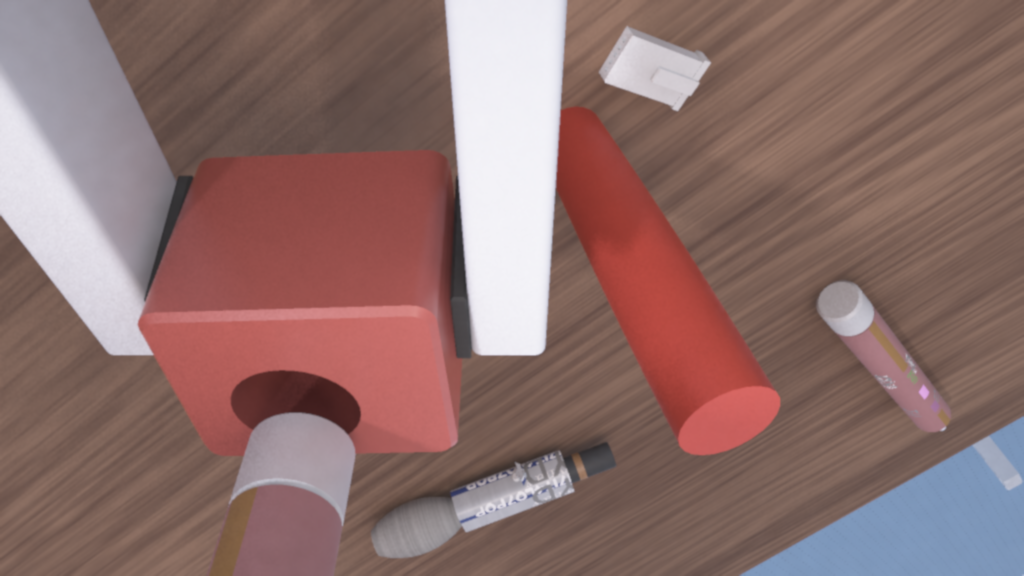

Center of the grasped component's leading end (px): x=303, y=445
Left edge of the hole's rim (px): x=230, y=398
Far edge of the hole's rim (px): x=289, y=442
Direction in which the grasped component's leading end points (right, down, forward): [-0.01, -0.60, 0.80]
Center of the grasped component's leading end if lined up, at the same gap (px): x=293, y=424
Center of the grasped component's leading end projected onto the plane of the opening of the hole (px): x=306, y=430
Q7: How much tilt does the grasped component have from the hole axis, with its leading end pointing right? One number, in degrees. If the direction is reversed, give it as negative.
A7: 2
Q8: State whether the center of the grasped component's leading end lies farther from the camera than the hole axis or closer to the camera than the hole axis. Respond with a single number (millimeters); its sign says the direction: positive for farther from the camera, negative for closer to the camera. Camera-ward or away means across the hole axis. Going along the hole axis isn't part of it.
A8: 5
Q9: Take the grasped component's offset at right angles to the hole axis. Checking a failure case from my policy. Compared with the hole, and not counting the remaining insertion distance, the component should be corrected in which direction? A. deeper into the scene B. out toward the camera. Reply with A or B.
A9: B
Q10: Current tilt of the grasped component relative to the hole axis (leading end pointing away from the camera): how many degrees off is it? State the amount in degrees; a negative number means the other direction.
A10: 11
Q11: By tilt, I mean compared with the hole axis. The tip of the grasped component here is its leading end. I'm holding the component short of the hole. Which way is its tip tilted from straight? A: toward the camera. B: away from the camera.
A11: B
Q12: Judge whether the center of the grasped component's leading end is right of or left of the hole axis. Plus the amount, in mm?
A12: Right, 2 mm
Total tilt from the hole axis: 11°
